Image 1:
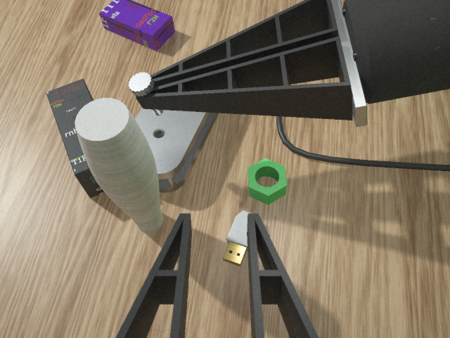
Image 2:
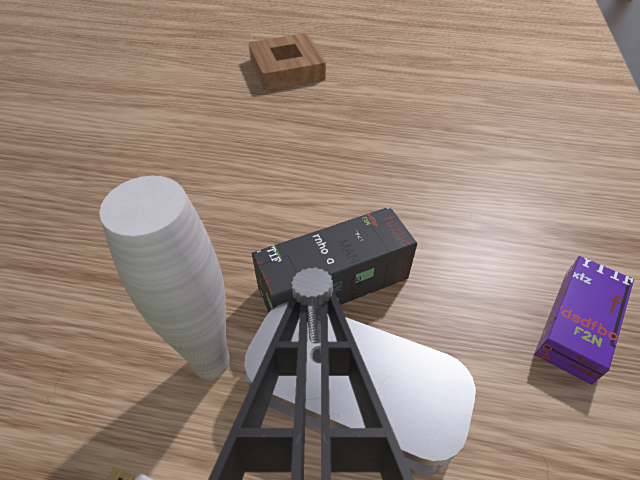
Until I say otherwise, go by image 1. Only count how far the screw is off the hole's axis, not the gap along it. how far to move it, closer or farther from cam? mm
farther, 2 mm
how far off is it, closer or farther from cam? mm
closer, 2 mm
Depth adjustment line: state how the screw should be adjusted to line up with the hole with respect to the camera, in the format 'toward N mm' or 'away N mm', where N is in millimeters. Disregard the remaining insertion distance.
away 2 mm
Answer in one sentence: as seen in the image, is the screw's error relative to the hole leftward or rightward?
Its error is rightward.
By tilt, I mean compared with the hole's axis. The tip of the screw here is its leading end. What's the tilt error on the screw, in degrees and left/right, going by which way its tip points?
11° right
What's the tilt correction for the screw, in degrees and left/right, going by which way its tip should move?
11° left
